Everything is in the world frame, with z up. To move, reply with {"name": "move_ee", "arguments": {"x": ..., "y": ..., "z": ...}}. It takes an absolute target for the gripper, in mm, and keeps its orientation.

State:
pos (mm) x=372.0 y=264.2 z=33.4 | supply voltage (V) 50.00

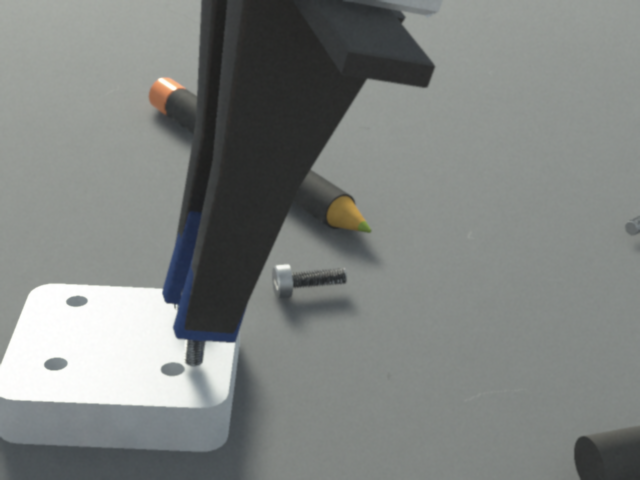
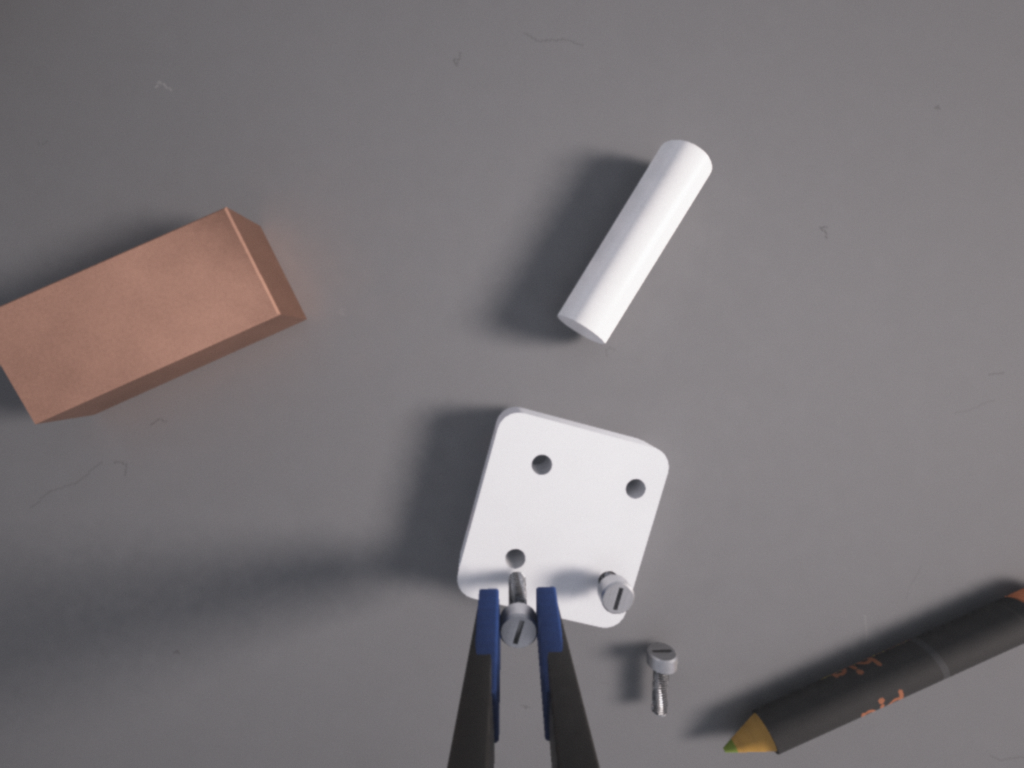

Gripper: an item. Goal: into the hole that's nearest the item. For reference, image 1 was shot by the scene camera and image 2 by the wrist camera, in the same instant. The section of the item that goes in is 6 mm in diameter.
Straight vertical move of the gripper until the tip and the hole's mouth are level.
{"name": "move_ee", "arguments": {"x": 372.0, "y": 264.2, "z": 31.7}}
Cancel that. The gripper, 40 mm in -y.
{"name": "move_ee", "arguments": {"x": 372.0, "y": 224.2, "z": 33.4}}
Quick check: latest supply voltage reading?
50.00 V
